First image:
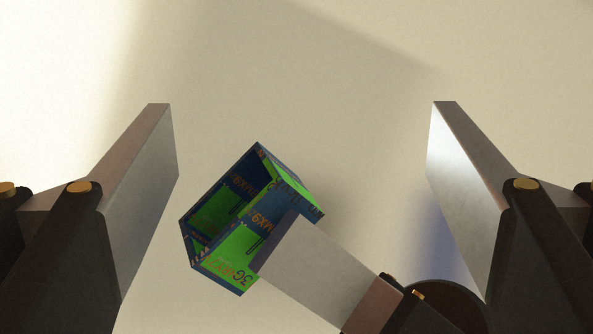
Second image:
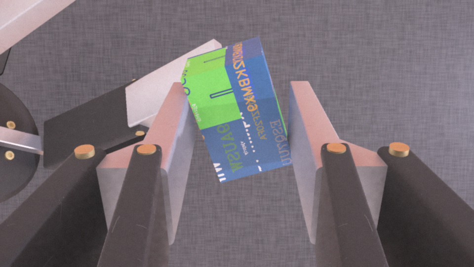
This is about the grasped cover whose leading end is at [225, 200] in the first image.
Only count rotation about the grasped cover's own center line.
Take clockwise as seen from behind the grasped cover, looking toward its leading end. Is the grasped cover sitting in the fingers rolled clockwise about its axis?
No
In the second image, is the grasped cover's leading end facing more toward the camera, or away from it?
Away
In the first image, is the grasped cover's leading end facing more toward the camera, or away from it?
Toward
